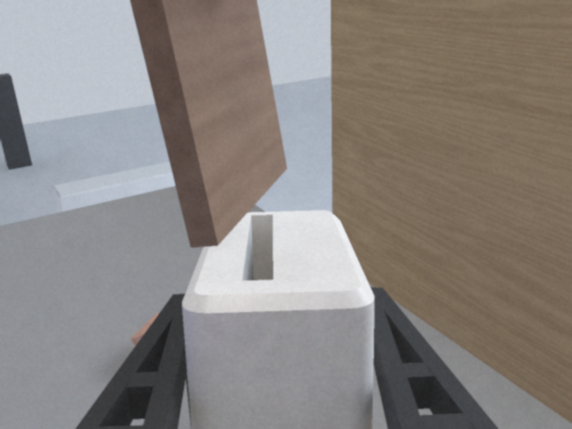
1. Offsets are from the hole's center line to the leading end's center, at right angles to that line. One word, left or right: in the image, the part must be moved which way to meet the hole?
right
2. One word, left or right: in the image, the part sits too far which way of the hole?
left
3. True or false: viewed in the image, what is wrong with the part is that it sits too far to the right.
False
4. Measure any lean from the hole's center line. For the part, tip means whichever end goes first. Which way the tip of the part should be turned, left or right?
It should be turned to the left.
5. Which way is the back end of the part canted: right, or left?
It's canted left.
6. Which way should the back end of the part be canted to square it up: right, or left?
It should be canted right.
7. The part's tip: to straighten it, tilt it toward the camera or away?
Toward, by 3°.
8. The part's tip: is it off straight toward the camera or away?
Away, by 3°.
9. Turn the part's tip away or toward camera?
toward
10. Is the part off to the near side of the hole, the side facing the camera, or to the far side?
near
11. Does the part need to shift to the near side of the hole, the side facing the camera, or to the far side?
far
